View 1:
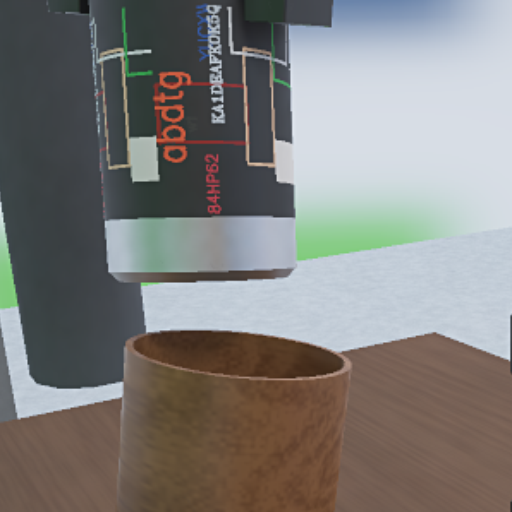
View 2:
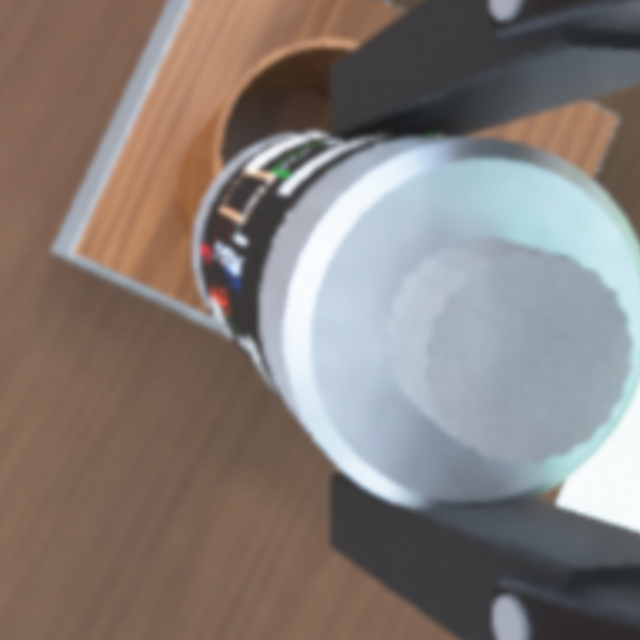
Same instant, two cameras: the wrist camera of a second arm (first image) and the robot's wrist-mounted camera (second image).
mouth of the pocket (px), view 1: (240, 352)
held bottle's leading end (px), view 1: (204, 278)
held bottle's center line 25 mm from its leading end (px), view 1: (198, 155)
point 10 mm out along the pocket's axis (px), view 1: (245, 302)
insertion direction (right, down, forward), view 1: [-0.12, 0.96, 0.25]
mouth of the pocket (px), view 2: (331, 158)
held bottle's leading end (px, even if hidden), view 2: (302, 246)
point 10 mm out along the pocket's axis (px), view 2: (345, 150)
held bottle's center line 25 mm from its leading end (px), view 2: (338, 264)
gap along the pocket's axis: 11.5 mm
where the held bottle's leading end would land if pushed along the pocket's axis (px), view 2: (288, 249)
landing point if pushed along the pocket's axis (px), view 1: (200, 332)
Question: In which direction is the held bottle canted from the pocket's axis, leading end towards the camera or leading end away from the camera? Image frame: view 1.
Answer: towards
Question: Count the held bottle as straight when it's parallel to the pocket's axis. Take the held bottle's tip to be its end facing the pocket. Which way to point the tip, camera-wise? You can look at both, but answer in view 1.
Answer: Away from the camera.
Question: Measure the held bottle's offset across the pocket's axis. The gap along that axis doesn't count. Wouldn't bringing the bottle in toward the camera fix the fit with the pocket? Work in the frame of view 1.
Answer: Yes
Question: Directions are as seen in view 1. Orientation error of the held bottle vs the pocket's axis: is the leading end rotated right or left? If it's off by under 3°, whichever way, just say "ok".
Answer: right
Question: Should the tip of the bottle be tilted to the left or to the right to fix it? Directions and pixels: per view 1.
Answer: The tip should be tilted to the left.
